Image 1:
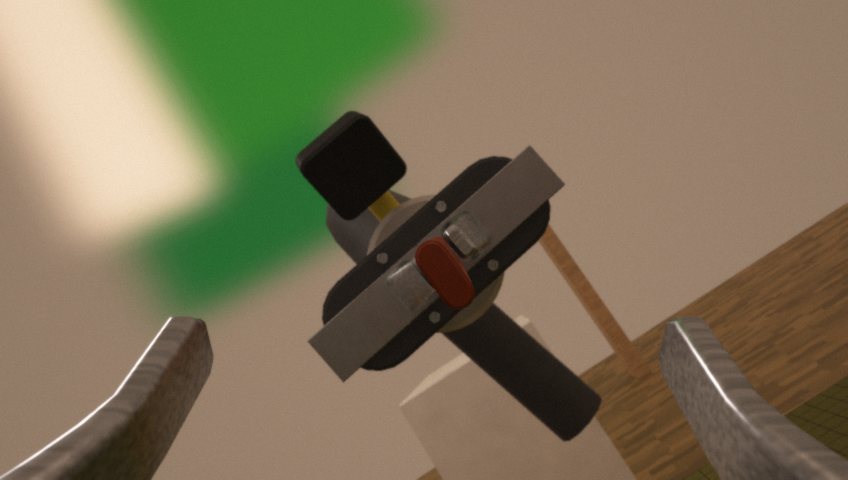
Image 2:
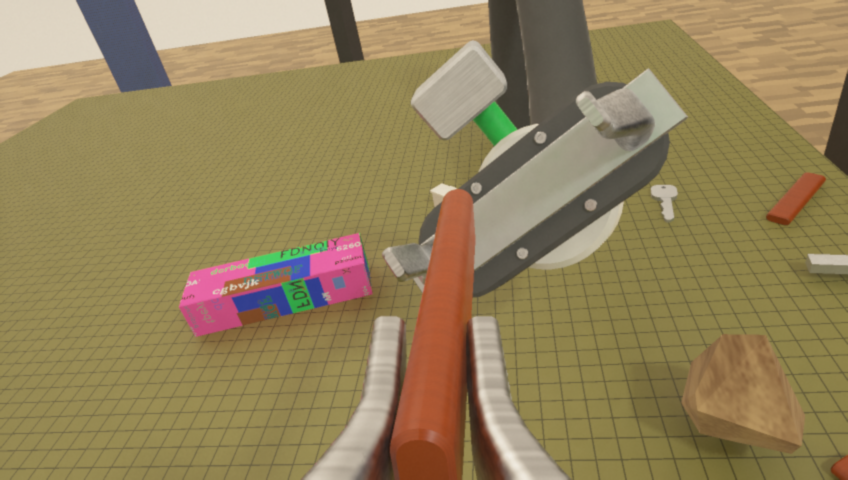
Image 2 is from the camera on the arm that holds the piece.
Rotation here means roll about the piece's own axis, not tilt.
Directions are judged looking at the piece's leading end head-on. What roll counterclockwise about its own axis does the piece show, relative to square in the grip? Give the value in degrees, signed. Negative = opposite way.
-5

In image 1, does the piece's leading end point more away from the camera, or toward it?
Toward

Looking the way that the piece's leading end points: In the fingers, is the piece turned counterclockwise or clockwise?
Counterclockwise

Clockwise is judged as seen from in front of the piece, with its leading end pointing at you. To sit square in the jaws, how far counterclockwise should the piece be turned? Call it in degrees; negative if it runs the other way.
5

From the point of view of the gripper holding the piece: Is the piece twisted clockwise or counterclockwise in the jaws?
Counterclockwise
